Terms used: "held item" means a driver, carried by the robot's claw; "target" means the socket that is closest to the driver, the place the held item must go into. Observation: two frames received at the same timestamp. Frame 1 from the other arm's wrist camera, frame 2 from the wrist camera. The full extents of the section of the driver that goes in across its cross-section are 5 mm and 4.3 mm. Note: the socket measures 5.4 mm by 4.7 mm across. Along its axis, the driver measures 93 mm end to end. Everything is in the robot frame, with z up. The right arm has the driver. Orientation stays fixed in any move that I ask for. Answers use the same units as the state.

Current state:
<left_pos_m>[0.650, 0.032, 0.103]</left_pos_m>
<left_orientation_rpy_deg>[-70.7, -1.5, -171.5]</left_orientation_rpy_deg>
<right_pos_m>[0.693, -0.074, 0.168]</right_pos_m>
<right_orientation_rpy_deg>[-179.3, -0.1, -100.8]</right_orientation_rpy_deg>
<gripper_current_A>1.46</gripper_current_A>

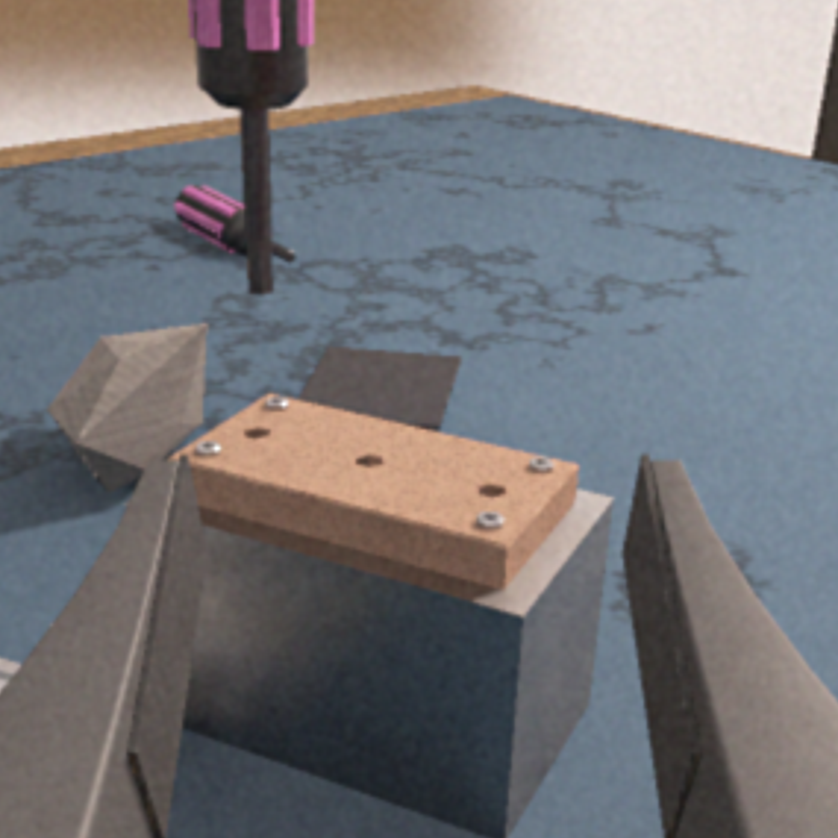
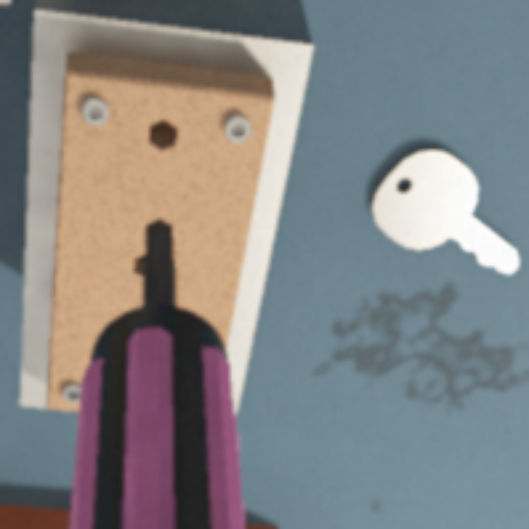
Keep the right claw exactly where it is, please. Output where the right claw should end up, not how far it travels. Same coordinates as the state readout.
[0.693, -0.074, 0.168]
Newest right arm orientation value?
[-179.3, -0.1, -100.8]
